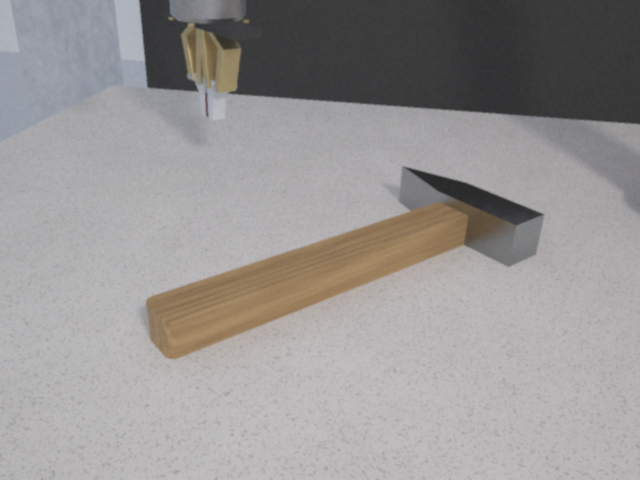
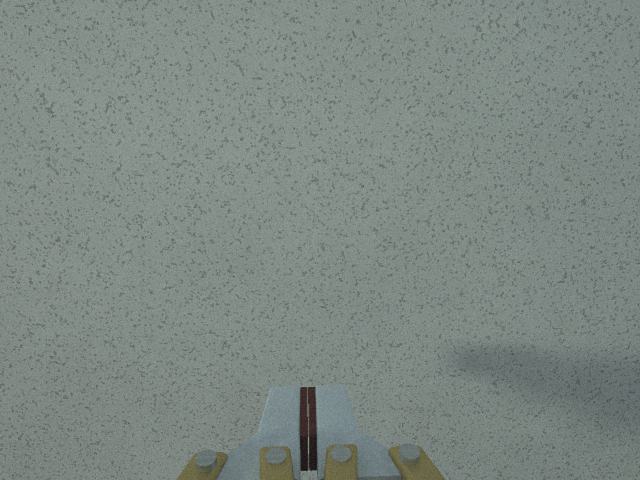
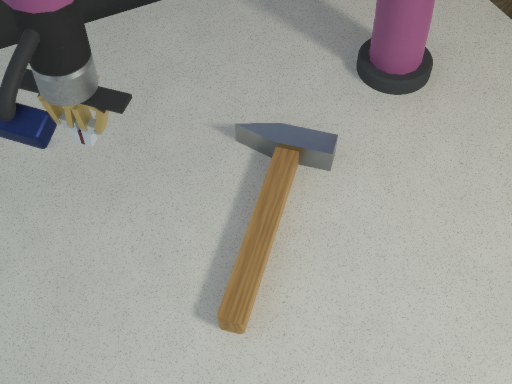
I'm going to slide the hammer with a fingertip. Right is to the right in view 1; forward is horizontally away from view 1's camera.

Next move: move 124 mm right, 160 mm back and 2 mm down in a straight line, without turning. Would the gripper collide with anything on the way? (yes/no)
no
